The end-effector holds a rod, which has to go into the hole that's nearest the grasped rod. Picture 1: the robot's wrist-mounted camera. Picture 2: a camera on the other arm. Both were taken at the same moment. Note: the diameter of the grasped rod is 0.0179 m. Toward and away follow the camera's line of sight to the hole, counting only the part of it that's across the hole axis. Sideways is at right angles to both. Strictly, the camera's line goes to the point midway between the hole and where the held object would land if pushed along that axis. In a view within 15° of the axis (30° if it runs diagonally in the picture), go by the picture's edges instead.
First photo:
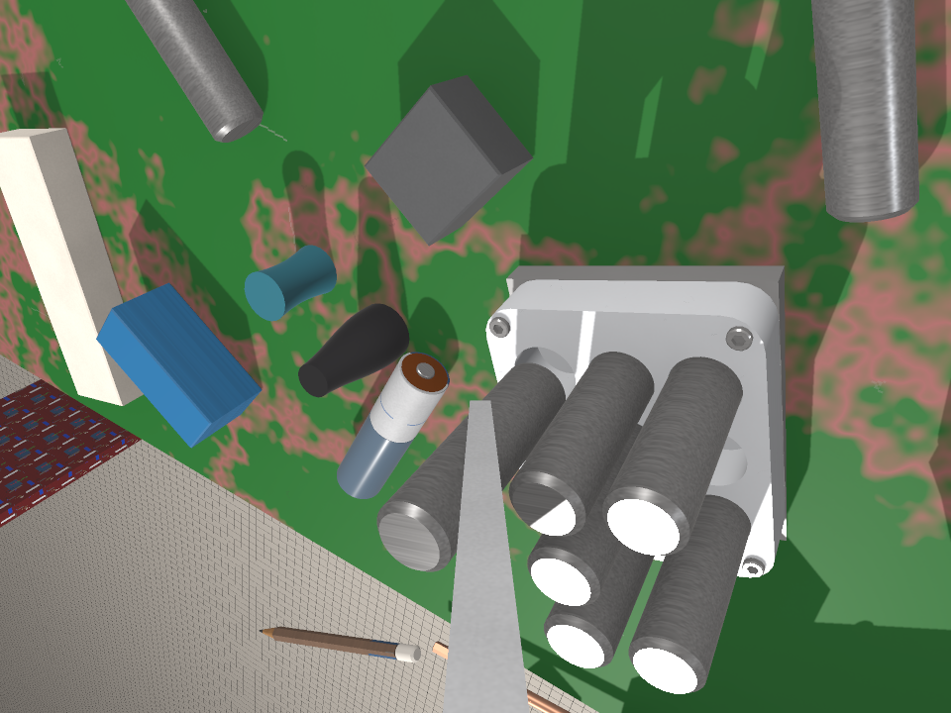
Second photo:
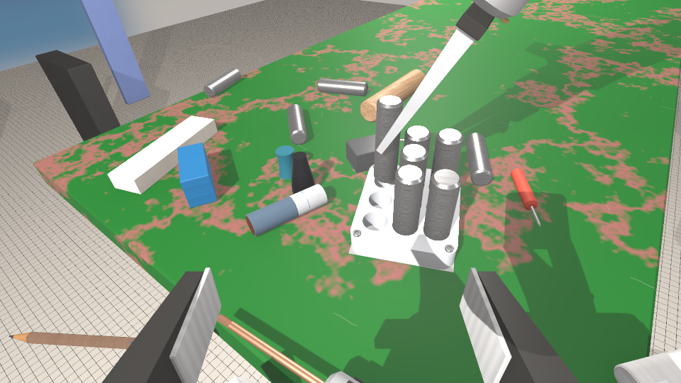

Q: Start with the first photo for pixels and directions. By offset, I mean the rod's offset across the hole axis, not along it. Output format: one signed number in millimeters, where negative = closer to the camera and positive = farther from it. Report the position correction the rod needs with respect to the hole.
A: -1
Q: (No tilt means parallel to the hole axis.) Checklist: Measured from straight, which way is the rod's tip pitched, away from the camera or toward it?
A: The tip is pitched 5° away from the camera.
